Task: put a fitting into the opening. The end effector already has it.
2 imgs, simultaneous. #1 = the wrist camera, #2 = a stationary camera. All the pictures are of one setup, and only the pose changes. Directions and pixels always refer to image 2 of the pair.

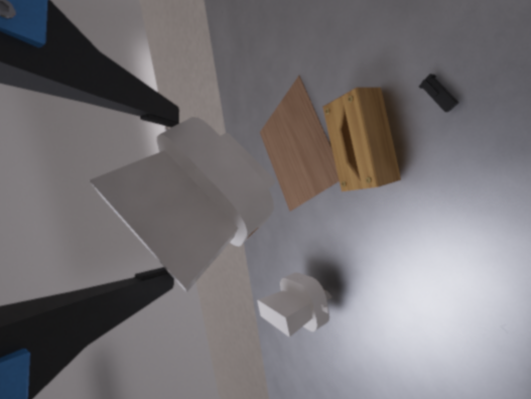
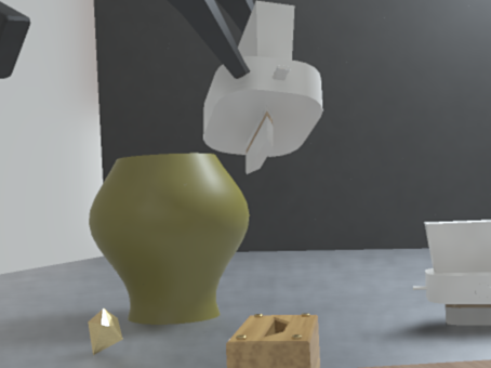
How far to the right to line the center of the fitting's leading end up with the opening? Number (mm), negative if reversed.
+3.4
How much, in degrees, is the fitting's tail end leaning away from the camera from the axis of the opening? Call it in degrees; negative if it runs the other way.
+23.9
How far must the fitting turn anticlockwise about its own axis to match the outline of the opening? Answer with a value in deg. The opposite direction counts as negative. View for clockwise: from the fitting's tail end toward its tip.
-23.1
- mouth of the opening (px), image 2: (276, 326)
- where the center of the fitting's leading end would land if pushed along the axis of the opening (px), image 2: (269, 326)
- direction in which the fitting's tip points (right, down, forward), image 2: [-0.02, 0.92, -0.39]

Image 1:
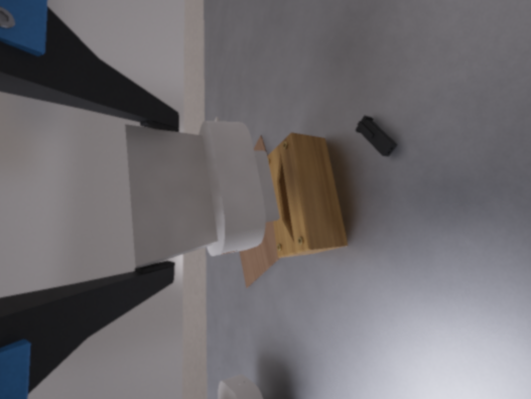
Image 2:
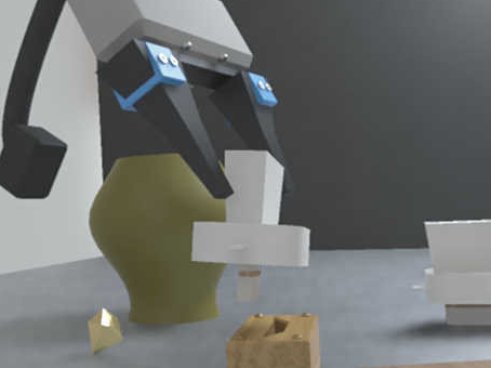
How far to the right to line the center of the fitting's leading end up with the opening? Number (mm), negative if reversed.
+11.3
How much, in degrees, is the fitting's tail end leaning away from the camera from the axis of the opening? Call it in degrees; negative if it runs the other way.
+4.4
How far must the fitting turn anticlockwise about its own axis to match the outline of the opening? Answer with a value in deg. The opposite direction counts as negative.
+1.5
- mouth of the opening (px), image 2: (276, 326)
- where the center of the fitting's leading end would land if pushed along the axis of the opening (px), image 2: (251, 328)
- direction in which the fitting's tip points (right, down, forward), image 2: [-0.05, 1.00, -0.05]

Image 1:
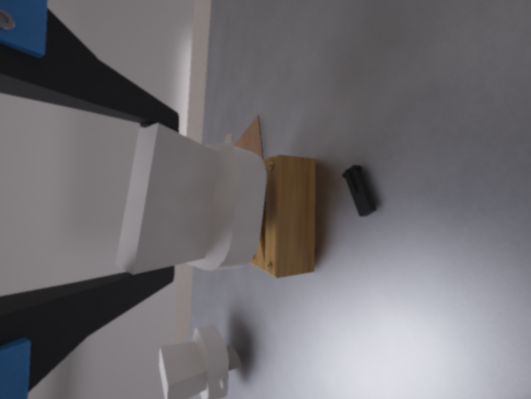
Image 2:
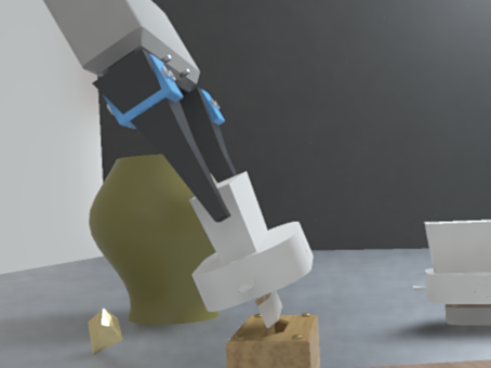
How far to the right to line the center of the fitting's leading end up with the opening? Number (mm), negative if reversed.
+0.2
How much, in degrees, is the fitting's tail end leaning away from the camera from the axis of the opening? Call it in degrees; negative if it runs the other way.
-4.8
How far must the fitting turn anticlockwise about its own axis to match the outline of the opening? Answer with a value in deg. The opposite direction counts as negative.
0.0
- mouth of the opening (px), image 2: (276, 326)
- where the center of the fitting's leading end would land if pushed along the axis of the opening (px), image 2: (276, 327)
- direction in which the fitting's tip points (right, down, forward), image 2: [0.40, 0.92, 0.05]
